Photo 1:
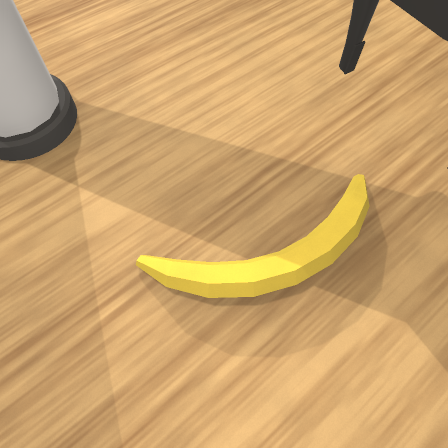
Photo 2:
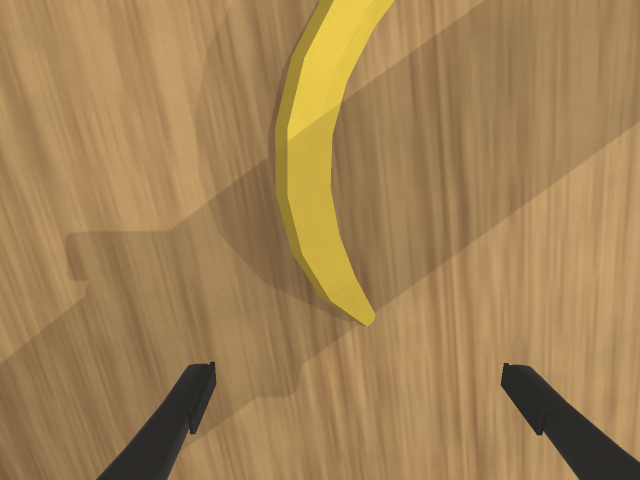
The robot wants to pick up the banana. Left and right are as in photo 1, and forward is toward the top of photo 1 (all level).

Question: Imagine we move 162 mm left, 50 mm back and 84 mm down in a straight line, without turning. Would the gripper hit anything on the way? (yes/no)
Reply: no
